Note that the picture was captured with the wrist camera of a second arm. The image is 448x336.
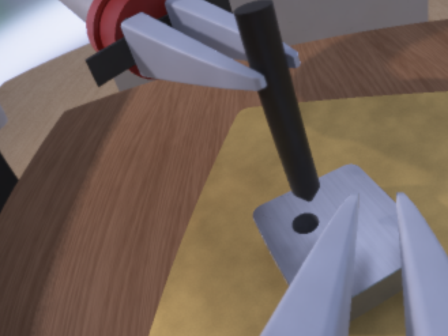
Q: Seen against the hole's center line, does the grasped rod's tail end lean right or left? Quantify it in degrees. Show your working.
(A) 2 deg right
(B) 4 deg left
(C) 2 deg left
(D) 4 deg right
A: Bottom at (309, 198)
50 mm back along its center line: (281, 110)
If it were straight, that would be at (285, 107)
The difference has a component of 4.5 px left
At about 2.63 px/mm, that's 4.5 / 2.63 = 1.7 mm
Its tail end leans asin(1.7 / 50) = 2° that way, so its bottom points right
So: C
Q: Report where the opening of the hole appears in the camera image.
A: (305, 223)
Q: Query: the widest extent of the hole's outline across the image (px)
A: 28
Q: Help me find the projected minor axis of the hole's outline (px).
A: 21
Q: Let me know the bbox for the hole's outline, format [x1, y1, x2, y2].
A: [291, 212, 319, 234]
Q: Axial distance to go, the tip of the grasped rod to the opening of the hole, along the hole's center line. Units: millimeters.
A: 18.1 mm
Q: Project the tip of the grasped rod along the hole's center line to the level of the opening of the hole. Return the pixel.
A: (316, 223)
